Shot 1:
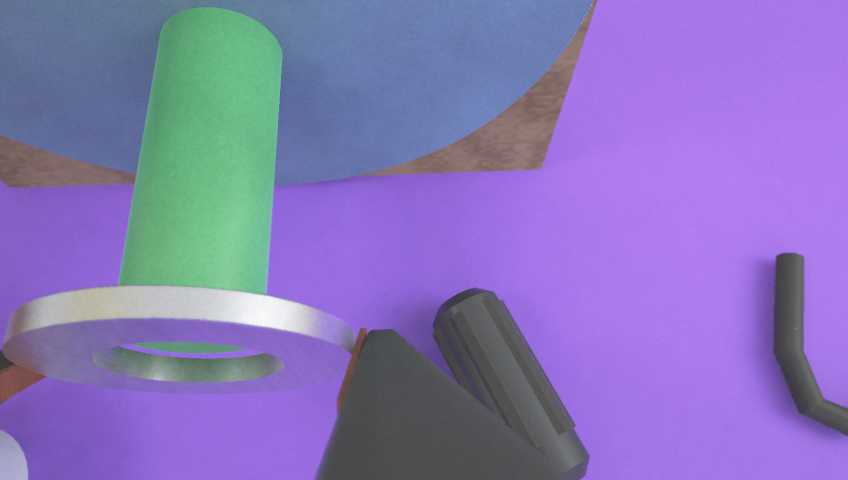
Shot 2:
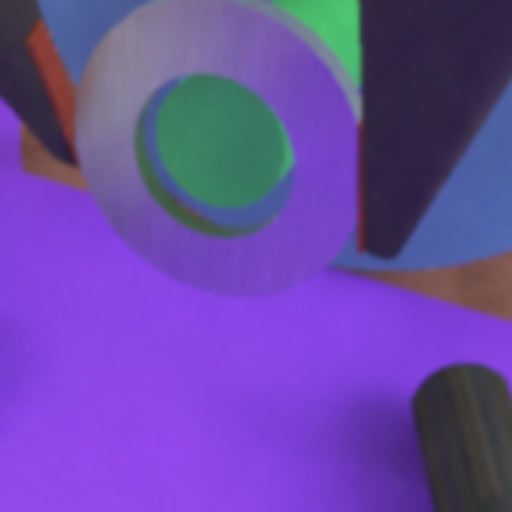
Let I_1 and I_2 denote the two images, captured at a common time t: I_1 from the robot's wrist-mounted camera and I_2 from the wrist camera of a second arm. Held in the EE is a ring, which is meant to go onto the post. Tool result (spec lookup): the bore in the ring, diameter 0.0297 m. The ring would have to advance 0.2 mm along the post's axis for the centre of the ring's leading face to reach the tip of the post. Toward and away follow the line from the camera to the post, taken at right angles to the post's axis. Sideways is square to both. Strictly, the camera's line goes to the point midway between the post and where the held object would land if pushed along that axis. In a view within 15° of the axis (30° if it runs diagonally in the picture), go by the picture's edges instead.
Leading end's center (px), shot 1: [195, 337]
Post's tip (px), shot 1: [189, 336]
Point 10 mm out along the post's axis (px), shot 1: [182, 396]
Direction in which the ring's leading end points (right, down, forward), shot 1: [-0.04, -0.91, 0.40]
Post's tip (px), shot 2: [218, 144]
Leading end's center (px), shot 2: [222, 148]
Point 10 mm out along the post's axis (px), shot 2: [194, 168]
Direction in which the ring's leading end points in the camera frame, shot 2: [0.47, -0.60, 0.65]
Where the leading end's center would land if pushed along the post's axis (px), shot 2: [222, 148]
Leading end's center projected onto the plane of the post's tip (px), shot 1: [195, 336]
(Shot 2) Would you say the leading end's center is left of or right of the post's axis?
Right
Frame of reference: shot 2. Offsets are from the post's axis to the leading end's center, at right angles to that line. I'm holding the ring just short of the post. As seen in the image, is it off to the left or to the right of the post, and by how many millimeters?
To the right, 1.0 mm
